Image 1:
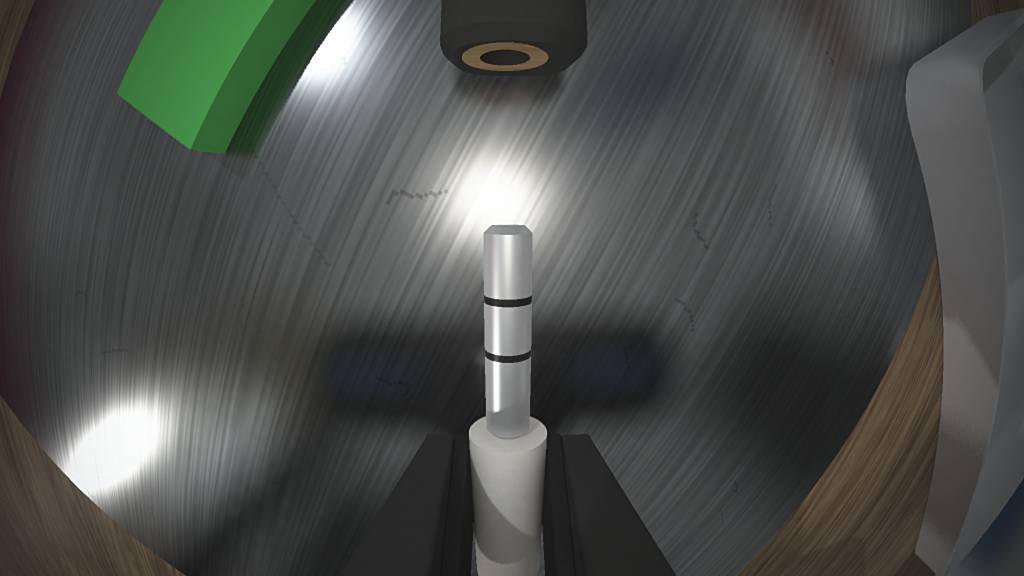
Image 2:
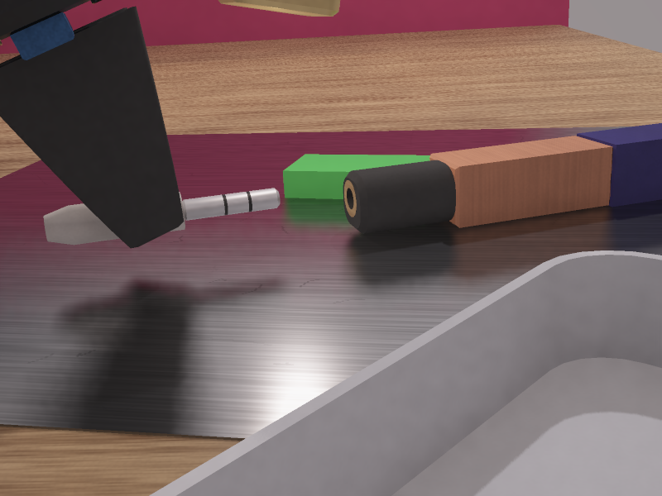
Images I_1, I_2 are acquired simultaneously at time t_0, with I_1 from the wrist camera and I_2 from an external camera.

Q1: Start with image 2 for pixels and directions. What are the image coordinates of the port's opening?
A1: (350, 198)

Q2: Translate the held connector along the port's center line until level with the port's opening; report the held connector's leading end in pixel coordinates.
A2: (350, 188)

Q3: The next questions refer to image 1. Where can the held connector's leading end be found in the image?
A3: (507, 225)

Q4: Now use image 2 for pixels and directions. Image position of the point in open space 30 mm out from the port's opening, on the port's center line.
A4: (258, 211)

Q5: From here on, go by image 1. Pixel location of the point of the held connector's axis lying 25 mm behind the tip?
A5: (507, 402)

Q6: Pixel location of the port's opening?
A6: (505, 57)

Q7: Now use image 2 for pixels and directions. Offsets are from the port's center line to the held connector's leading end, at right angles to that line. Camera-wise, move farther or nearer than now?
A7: Farther

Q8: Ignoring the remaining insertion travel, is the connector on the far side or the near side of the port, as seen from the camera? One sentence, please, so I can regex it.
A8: It is on the near side.

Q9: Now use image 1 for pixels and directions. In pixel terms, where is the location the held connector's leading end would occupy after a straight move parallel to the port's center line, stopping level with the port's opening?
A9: (507, 49)

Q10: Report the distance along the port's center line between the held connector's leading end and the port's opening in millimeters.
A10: 23.6 mm

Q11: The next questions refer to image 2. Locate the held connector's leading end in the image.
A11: (278, 197)
